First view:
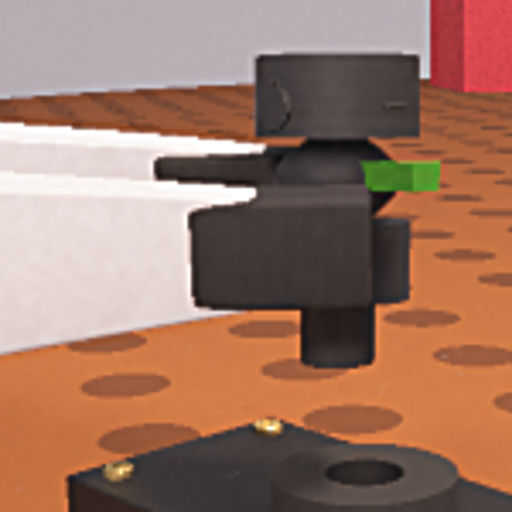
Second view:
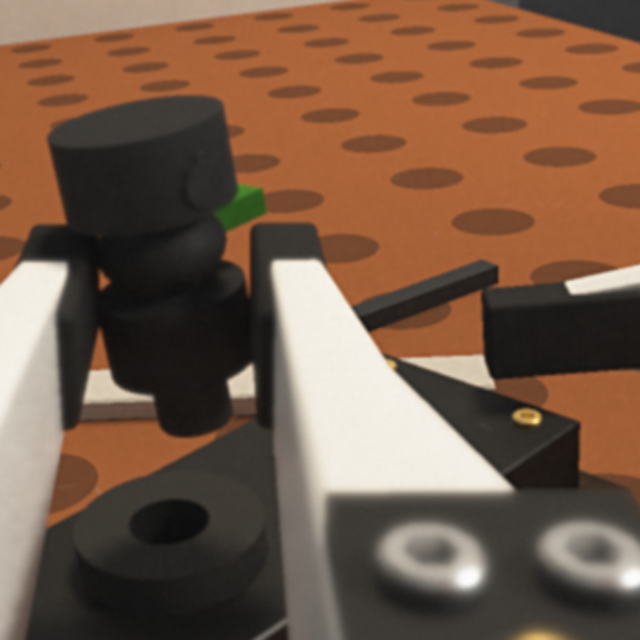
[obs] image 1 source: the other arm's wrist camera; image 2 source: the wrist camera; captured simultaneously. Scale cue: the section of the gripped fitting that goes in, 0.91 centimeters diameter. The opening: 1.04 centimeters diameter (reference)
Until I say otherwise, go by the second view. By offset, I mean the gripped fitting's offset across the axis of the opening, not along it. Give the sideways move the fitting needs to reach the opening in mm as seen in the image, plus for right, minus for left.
-4.7 mm

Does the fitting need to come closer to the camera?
No.

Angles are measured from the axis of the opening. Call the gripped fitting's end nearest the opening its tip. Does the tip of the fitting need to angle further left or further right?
Further left
